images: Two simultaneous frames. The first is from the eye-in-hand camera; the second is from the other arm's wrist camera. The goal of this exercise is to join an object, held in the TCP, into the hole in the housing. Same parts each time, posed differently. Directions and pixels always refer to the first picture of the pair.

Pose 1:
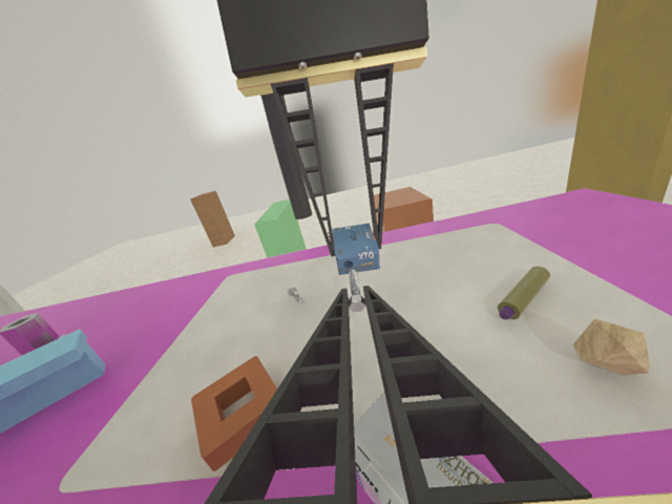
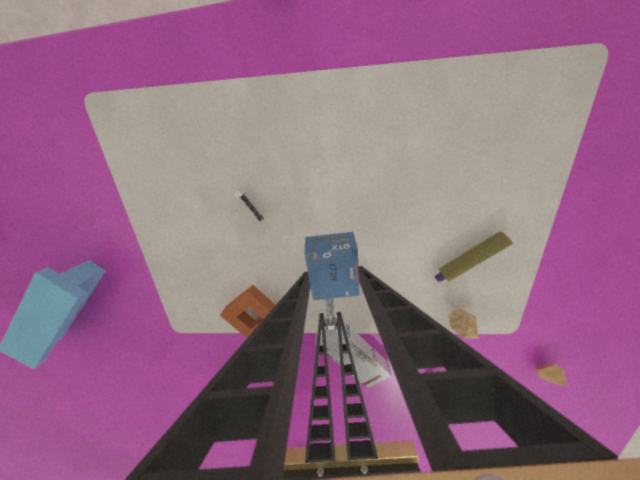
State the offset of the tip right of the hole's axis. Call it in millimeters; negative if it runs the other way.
2.4
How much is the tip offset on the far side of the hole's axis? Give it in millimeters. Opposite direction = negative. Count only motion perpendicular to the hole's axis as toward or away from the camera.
2.4
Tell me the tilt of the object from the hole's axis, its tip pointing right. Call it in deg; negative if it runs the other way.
2.3

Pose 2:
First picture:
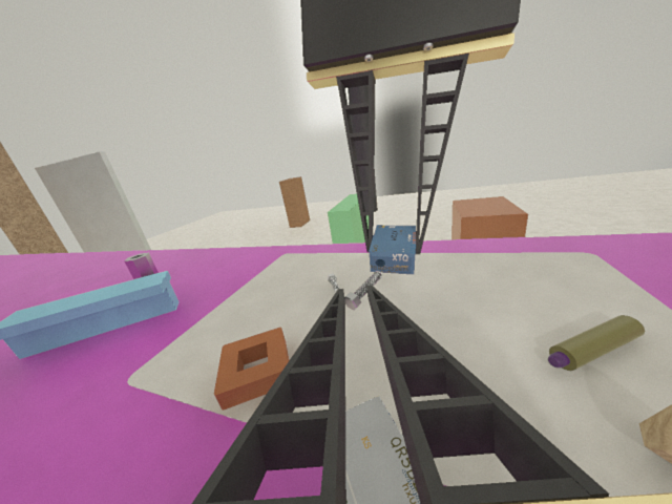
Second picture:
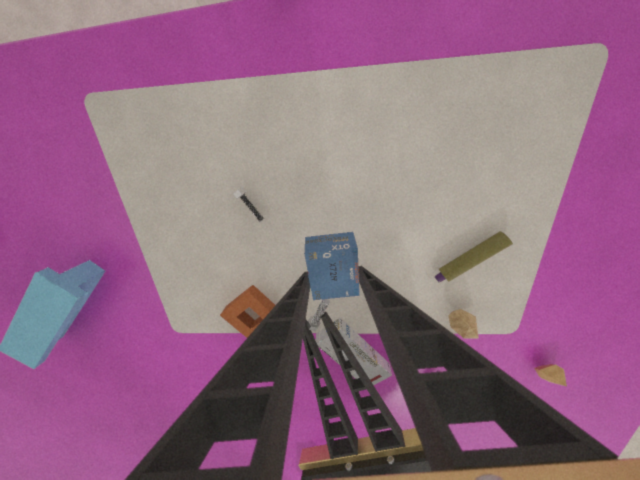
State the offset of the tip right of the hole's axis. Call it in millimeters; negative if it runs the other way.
0.5
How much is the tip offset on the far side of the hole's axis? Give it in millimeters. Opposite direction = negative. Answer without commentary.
1.8
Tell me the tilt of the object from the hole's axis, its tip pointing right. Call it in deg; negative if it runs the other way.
25.5

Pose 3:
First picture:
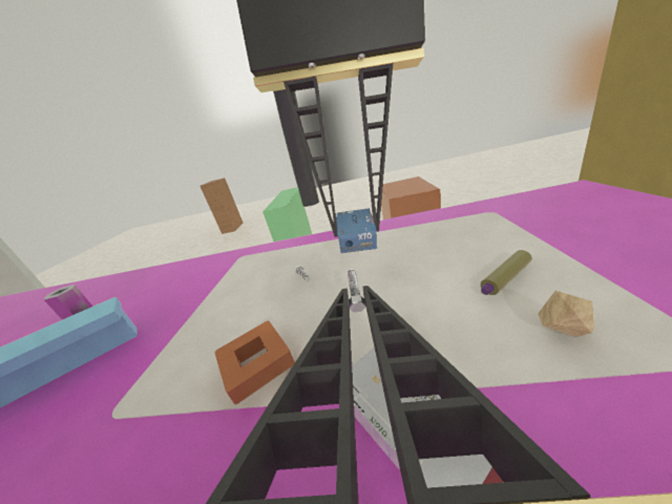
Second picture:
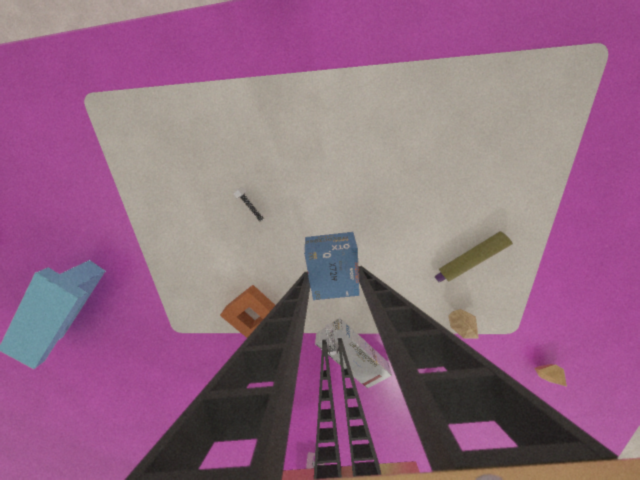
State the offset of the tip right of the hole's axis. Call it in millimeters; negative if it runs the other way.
-0.7
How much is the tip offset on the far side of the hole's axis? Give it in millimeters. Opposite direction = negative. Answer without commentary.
-1.2
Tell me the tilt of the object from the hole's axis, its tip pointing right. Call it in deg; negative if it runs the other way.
-2.0

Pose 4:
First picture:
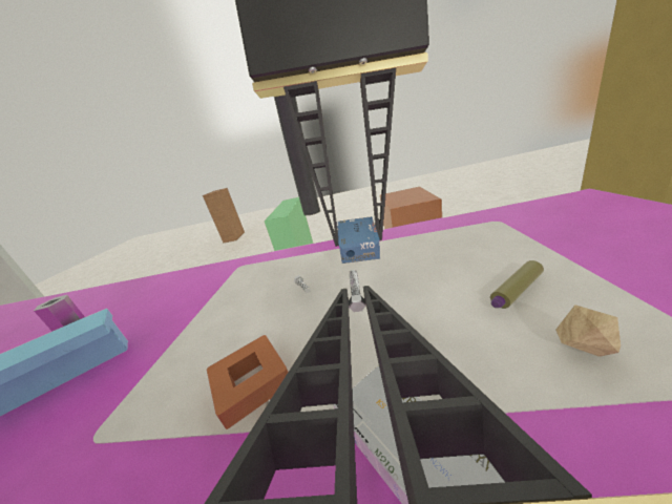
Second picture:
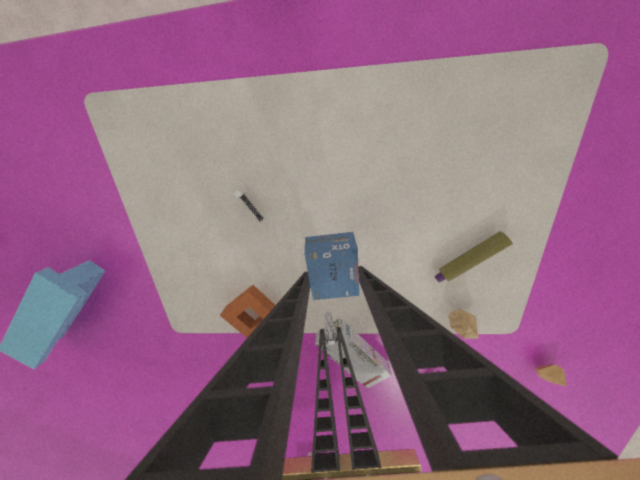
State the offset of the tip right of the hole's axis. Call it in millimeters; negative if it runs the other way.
0.0
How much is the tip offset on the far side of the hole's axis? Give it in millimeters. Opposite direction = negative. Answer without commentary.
0.0
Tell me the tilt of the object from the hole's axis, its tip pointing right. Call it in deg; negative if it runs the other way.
0.0

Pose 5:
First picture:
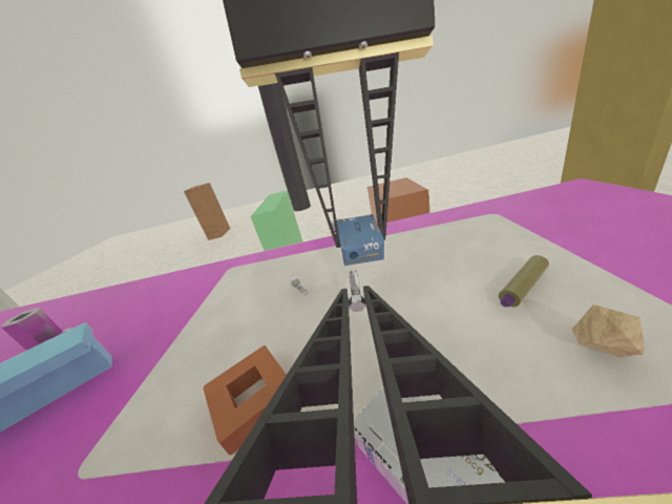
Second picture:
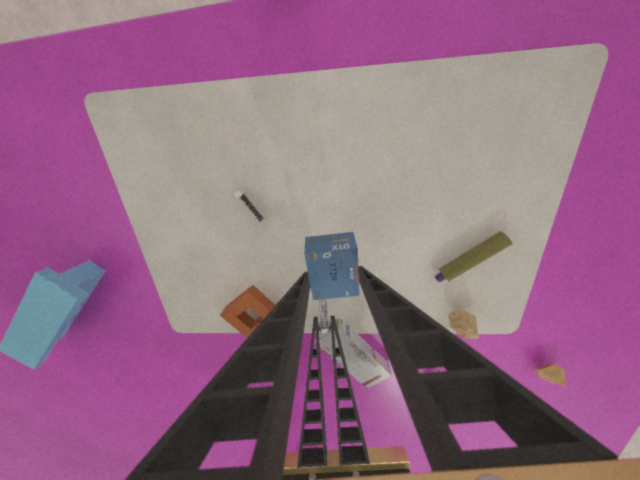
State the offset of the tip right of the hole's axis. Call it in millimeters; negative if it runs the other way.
-3.0
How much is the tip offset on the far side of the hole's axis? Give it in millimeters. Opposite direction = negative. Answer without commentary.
4.7
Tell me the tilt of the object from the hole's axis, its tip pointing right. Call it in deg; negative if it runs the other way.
3.0

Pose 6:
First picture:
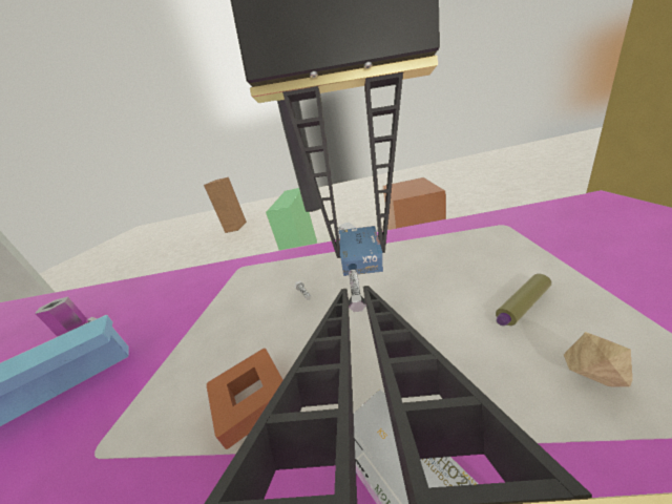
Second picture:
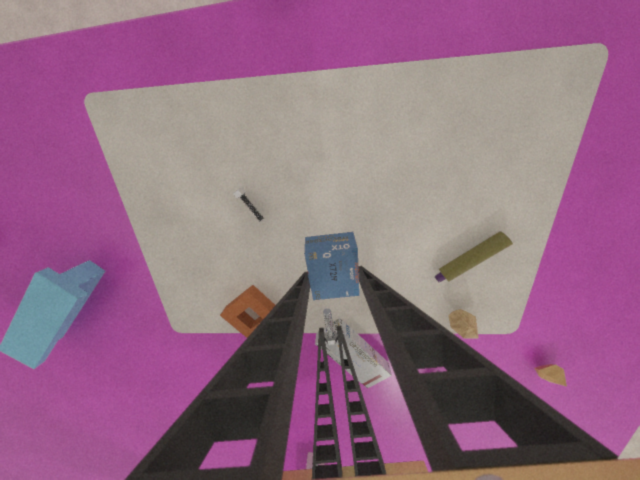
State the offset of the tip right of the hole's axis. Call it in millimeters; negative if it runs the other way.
0.0
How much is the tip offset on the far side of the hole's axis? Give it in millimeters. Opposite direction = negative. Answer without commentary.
-5.5
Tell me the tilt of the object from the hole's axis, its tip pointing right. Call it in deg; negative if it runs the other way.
-0.9
